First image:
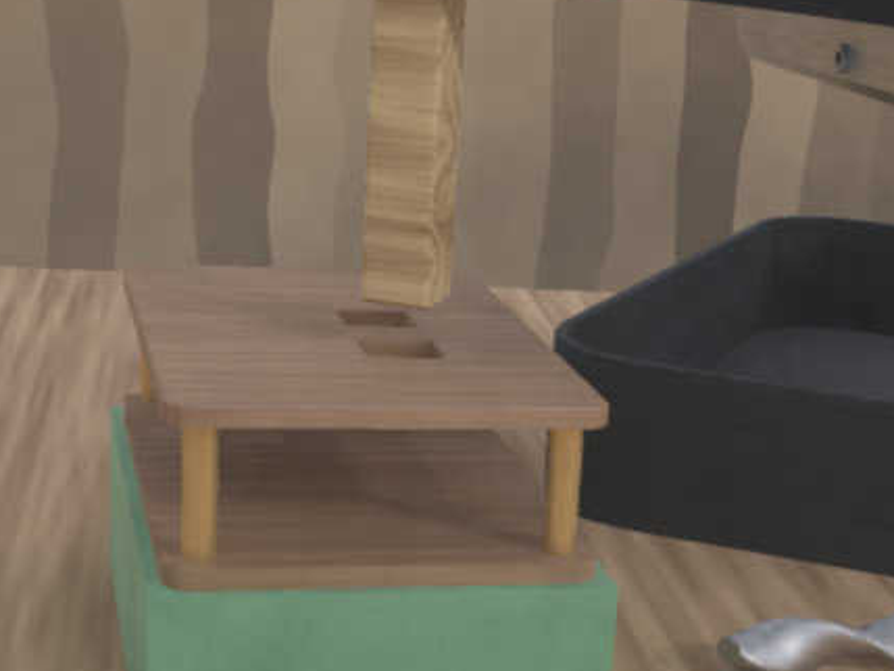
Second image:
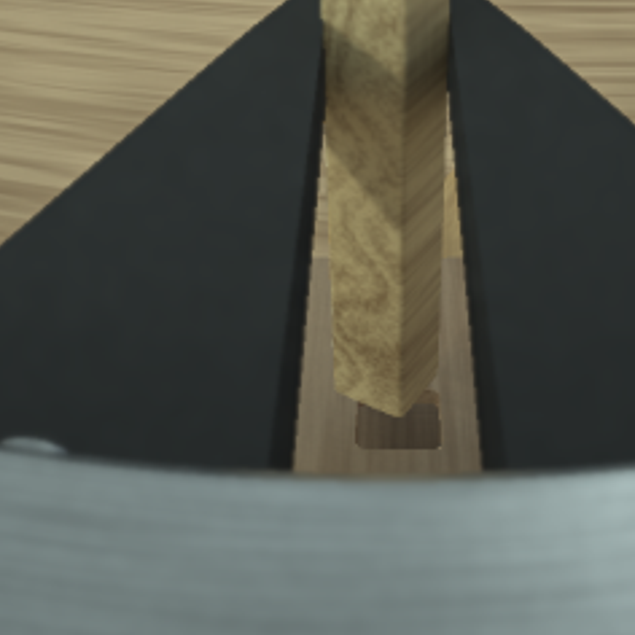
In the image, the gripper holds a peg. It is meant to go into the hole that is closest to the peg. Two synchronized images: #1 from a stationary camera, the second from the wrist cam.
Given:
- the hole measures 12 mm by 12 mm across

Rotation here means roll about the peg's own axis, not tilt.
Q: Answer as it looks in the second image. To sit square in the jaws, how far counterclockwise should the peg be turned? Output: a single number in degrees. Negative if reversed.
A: 30.7
